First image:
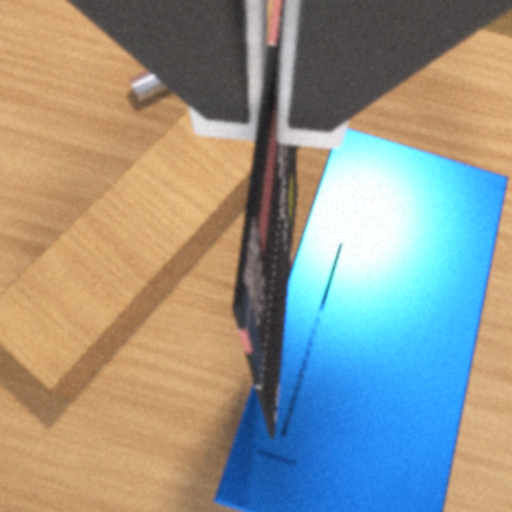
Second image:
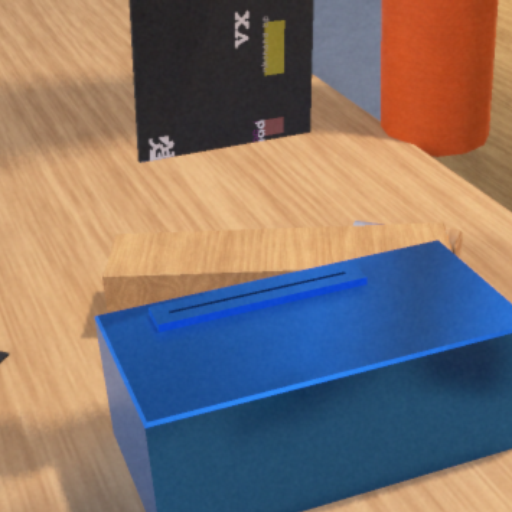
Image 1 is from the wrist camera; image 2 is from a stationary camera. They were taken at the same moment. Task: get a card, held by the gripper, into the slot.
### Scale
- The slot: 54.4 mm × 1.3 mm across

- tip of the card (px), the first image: (285, 305)
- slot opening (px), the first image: (314, 332)
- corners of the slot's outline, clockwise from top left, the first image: (338, 244), (342, 245), (286, 432), (281, 431)
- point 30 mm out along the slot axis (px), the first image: (320, 310)
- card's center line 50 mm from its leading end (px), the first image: (277, 210)
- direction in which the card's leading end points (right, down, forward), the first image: [-0.04, 0.53, 0.84]
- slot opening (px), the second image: (259, 291)
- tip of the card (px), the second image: (228, 146)
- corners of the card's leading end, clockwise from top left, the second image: (142, 161), (304, 132), (306, 133), (144, 162)
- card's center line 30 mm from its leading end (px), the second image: (227, 33)
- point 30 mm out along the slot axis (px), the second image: (254, 196)
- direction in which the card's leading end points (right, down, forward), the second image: [-0.02, 0.88, 0.47]
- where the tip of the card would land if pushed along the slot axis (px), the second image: (238, 282)
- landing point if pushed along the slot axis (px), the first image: (283, 338)
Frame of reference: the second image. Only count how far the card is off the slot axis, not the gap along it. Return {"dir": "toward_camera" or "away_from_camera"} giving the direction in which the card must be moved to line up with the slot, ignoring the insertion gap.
{"dir": "toward_camera"}
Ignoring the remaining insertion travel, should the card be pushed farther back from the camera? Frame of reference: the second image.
No.
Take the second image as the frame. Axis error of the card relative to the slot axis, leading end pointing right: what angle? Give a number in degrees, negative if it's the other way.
-3
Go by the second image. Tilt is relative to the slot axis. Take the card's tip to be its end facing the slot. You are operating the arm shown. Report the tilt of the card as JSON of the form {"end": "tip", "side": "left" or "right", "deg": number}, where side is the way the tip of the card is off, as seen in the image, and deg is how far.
{"end": "tip", "side": "left", "deg": 3}
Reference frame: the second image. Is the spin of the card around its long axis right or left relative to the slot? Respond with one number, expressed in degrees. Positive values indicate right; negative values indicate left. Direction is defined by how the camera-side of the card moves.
13
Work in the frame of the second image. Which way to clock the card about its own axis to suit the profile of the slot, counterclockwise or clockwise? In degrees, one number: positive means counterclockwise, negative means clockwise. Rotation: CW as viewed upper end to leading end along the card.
-13
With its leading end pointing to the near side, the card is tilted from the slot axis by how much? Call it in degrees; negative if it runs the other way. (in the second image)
5
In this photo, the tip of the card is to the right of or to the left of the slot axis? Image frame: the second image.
left
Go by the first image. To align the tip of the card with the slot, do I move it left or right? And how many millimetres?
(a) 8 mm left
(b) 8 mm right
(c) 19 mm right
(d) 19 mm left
b
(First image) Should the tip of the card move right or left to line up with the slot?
right
